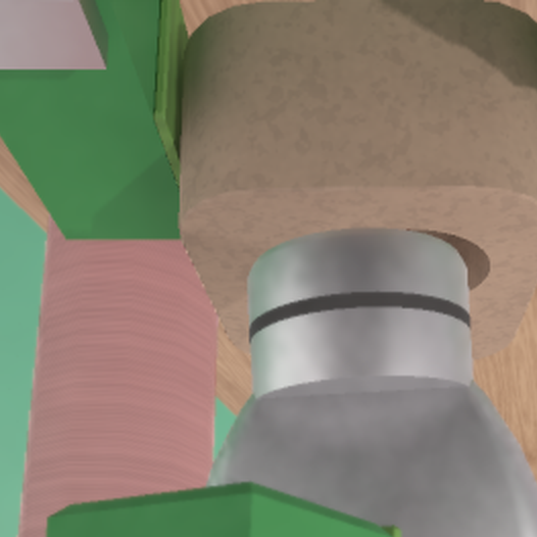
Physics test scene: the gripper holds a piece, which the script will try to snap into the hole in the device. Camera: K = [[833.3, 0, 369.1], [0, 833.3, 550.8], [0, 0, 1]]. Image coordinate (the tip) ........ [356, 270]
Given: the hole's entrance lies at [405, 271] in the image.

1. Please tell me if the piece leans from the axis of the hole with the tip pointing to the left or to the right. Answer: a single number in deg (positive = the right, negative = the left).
-3
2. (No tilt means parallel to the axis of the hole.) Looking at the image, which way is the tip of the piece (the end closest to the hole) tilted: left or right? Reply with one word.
left
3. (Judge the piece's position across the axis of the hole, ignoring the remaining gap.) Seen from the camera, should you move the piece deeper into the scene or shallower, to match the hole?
Deeper
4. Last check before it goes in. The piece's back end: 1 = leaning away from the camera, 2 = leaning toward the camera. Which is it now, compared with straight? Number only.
1
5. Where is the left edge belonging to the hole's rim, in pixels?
[321, 272]
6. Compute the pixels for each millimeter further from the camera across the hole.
4.8
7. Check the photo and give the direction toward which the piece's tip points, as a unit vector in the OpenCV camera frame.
[-0.05, -1.00, 0.02]
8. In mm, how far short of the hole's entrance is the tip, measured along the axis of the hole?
8.4 mm
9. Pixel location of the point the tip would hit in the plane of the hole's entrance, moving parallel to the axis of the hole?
[356, 161]
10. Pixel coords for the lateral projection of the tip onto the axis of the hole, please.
[405, 357]
